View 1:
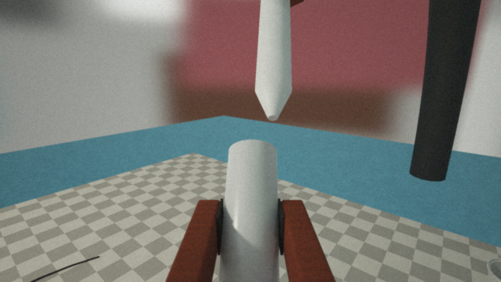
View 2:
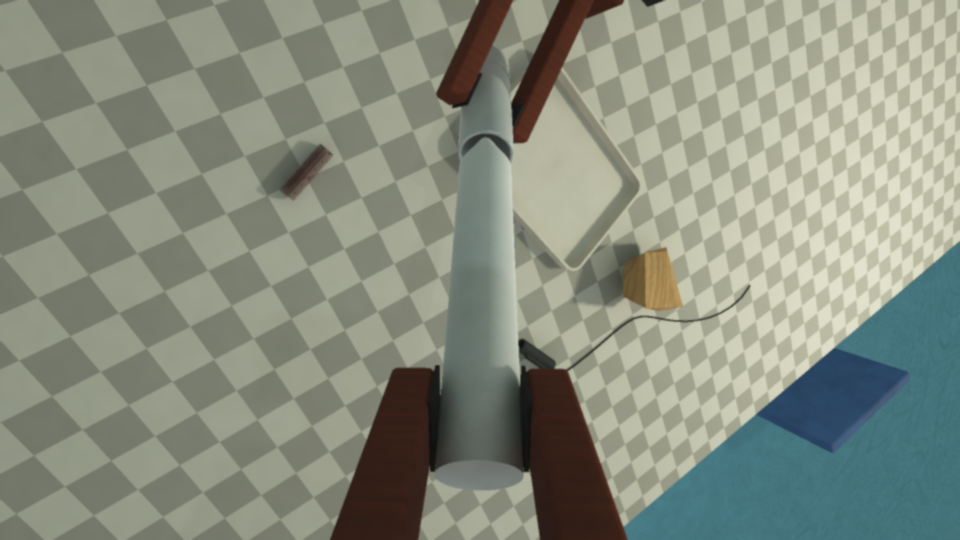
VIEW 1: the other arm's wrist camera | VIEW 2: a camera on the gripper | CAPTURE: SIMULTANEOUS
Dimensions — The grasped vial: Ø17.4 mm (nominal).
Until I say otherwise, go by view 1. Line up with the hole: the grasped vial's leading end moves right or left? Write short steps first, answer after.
Leading end at (272, 118), hole at (253, 150)
Gap along the axis ≈ 11.3 mm
Pushed straight in, it lands at (272, 140)
Its miss has a component of 19.8 px right
Scale that way ≈ 2.26 px/mm
Offset = 19.8 / 2.26 = 8.8 mm
Answer: Left
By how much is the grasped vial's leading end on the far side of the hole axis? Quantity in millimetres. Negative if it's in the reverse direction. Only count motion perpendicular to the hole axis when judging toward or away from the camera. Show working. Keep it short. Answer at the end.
View 1: leading end at (272, 118), hole at (253, 150)
View 2: leading end at (485, 142), hole at (485, 154)
Let g be the gap along the axis, d the offset away from view 1's camera, and s the offset to the right in view 1
s ≈ 8.8 mm
In view 1 it looks 14.9 mm out along the axis: 0.89 g - 0.45 d + 0.02 s = 14.9
In view 2 it looks -4.2 mm out along the axis: 0.59 g + 0.62 d - 0.52 s = -4.2
Solving: g = 11.4 mm, d = -10.2 mm
Answer: -10.2
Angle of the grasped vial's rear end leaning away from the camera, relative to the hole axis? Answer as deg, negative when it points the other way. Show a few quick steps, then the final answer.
Leading end at (272, 118)
50 mm back along its center line: (274, 40)
If it were straight, that would be at (271, 41)
The difference has a component of 1.4 px closer to the camera
At about 1.55 px/mm, that's 1.4 / 1.55 = 0.9 mm
Its rear end leans asin(0.9 / 50) = 1° that way, so its leading end points farther from the camera
Answer: -1
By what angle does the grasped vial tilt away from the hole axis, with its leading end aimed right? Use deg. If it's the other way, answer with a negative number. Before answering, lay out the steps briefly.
Leading end at (272, 118)
50 mm back along its center line: (274, 40)
If it were straight, that would be at (271, 41)
The difference has a component of 2.5 px right
At about 1.85 px/mm, that's 2.5 / 1.85 = 1.4 mm
Its rear end leans asin(1.4 / 50) = 2° that way, so its leading end points left
Answer: -2
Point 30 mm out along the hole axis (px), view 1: (254, 99)
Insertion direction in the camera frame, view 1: [-0.03, 0.88, -0.48]
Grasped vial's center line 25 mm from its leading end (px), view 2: (484, 187)
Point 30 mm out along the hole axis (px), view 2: (485, 206)
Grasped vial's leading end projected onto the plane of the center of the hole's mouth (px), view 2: (485, 124)
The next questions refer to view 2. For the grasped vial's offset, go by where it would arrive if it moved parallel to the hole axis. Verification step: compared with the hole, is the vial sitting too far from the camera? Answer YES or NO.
NO
